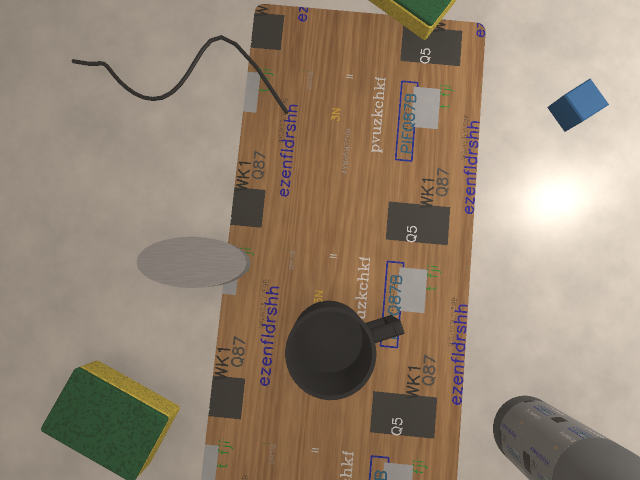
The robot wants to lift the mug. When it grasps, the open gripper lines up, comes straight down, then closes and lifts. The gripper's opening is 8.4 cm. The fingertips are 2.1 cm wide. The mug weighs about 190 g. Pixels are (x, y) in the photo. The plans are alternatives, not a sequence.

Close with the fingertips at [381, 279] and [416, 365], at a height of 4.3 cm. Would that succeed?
Yes.

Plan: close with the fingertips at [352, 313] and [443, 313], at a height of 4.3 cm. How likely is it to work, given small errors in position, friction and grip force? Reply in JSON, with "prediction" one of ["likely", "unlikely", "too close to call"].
{"prediction": "unlikely"}

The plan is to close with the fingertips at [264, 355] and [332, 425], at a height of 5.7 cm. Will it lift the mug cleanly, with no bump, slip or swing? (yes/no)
no

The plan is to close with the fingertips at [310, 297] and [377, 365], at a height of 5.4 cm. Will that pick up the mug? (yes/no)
yes

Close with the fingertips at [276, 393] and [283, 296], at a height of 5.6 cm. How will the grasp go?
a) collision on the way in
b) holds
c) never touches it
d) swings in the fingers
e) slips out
e

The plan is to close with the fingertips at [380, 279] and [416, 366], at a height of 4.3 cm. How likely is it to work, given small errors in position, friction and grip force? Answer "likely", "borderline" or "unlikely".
likely

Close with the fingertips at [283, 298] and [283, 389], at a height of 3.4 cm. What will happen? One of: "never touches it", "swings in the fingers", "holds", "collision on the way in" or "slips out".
slips out

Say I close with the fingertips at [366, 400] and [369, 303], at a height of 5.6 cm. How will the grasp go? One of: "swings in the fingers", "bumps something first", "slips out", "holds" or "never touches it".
holds

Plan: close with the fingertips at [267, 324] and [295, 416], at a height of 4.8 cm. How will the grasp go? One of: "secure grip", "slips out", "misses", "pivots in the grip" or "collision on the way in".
slips out

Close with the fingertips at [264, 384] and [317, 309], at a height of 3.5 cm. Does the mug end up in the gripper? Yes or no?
No
